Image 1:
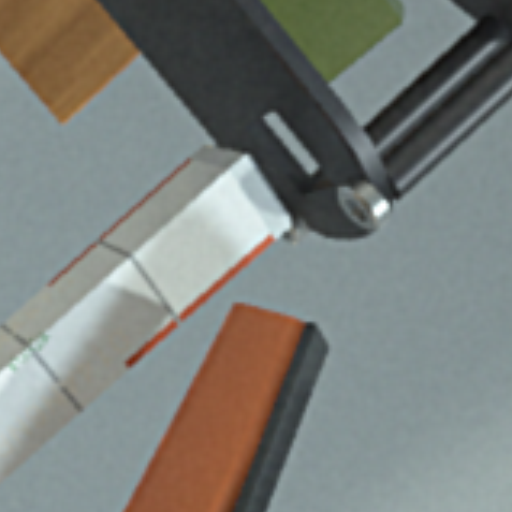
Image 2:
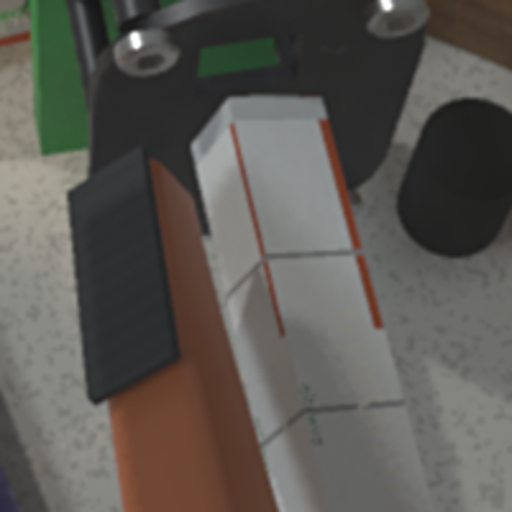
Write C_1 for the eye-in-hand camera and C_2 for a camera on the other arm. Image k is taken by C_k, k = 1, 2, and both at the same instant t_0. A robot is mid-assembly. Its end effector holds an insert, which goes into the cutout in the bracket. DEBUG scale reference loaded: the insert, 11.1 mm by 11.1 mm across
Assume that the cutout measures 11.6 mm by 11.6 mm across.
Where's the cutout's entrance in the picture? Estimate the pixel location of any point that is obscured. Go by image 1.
(288, 155)

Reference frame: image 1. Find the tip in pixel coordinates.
(250, 181)

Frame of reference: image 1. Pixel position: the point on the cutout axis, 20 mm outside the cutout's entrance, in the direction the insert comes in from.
(168, 265)

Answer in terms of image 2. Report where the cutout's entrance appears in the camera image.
(249, 65)

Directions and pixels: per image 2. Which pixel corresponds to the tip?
(254, 117)

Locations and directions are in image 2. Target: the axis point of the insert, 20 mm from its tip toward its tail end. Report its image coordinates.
(297, 288)

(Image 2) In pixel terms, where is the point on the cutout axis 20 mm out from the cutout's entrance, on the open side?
(291, 231)

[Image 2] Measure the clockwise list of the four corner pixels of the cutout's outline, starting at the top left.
(201, 48), (306, 32), (294, 81), (195, 97)

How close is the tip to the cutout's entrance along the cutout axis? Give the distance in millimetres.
5.9 mm

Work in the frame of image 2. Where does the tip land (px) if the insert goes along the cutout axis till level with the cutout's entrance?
(242, 70)

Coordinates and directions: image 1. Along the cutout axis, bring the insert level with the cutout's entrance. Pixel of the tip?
(285, 148)

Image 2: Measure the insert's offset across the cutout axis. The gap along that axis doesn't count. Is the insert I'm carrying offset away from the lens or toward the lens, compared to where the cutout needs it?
It's offset away from the lens.

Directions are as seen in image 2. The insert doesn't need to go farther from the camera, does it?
No, it doesn't.

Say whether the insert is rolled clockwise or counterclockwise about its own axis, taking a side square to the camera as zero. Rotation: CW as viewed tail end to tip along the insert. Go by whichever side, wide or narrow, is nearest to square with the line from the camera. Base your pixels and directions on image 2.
clockwise

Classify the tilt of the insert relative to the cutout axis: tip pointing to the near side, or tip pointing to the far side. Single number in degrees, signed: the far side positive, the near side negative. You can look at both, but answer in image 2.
-1.0

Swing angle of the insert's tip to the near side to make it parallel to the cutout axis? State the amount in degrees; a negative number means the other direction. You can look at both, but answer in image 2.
-1.0

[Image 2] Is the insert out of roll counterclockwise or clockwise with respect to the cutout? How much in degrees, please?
17.4° clockwise

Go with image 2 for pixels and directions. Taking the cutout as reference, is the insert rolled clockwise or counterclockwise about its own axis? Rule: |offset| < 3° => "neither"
clockwise

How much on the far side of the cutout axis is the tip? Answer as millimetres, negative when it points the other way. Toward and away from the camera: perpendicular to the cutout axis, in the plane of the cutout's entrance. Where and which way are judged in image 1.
-0.8
